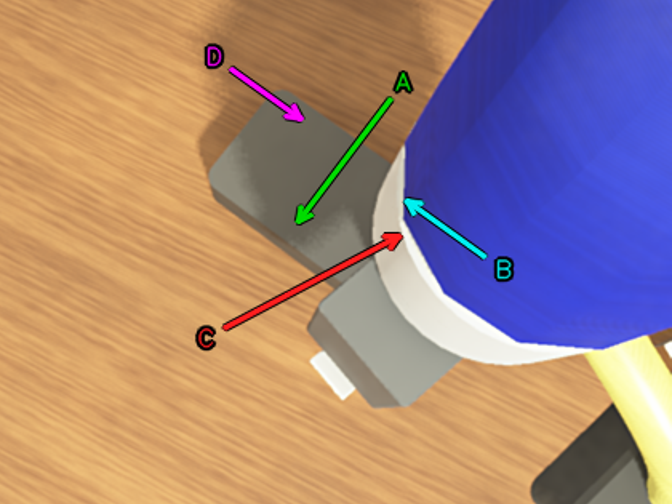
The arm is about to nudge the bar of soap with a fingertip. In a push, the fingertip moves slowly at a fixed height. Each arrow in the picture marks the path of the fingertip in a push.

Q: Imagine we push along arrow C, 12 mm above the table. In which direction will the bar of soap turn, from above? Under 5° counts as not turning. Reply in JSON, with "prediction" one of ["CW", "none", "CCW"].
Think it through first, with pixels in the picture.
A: The push goes from (225, 327) to (399, 236).
In the picture, it goes mostly right.
The center of mass is at (317, 194).
The push's line passes below the center of mass.
Pushing right, below the center of mass, turns it counterclockwise.
Answer: {"prediction": "CCW"}
